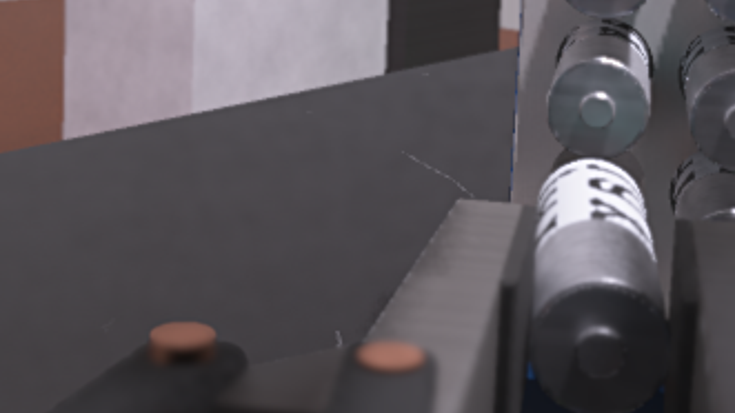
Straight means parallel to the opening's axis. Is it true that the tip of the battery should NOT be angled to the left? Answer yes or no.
yes

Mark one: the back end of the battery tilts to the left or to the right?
right

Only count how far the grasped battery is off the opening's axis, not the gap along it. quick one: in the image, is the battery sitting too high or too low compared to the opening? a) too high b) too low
a

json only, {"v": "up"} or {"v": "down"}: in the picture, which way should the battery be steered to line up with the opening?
{"v": "down"}

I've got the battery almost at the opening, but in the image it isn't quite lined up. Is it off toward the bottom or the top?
top
